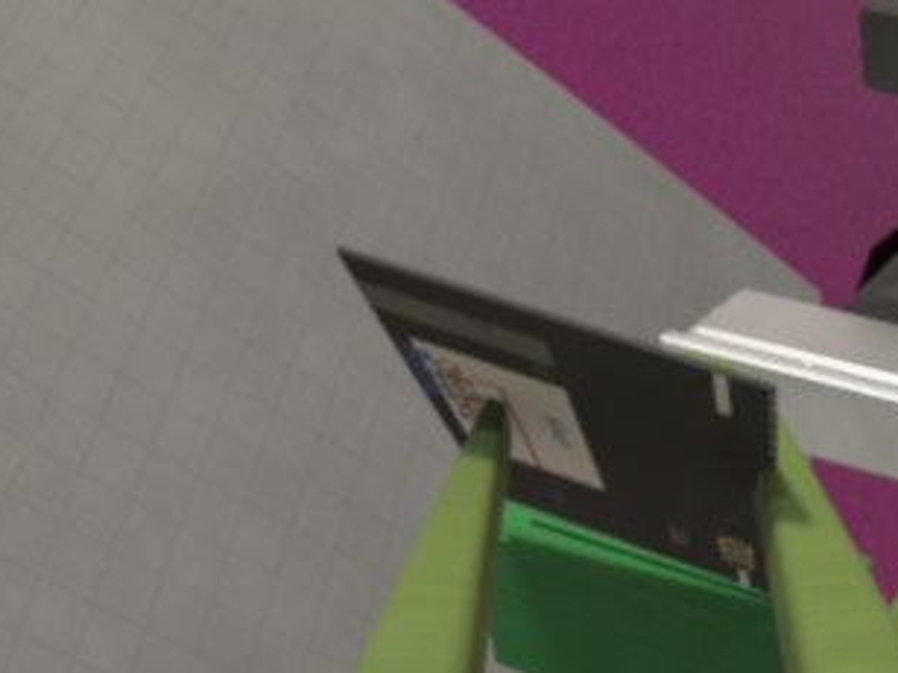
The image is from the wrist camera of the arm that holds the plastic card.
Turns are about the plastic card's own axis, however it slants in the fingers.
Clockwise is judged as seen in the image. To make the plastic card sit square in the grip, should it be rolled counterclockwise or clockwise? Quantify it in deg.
Counterclockwise, 24°

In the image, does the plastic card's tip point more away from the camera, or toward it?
Away

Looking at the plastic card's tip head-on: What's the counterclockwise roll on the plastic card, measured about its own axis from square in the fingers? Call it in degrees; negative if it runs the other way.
24

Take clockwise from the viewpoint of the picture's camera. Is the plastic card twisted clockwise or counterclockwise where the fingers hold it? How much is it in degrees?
Clockwise, 24°
